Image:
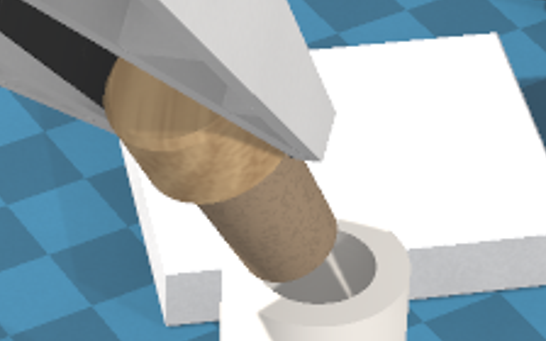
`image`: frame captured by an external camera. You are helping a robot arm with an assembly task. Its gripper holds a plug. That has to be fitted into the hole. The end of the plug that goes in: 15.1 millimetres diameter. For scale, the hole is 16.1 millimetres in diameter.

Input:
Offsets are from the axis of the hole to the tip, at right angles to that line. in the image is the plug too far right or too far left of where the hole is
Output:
too far left
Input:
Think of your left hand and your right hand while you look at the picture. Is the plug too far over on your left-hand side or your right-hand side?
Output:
It's too far over on the left-hand side.
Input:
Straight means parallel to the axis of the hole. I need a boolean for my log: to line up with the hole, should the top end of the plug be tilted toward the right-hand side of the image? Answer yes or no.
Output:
yes
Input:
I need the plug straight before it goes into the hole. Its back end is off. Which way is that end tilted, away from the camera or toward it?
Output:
Toward the camera.
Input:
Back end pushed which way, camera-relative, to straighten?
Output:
Away from the camera.
